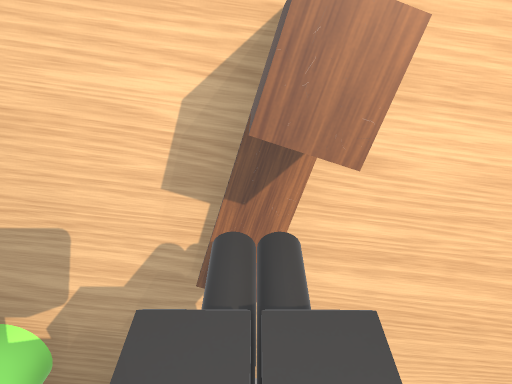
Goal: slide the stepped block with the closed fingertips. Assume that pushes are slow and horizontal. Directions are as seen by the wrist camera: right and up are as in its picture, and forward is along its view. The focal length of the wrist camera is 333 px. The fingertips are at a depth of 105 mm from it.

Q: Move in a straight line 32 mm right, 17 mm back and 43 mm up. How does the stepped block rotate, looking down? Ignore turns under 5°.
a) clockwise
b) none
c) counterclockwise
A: c

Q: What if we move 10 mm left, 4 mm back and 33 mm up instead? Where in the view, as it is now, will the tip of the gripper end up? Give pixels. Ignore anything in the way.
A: (224, 151)
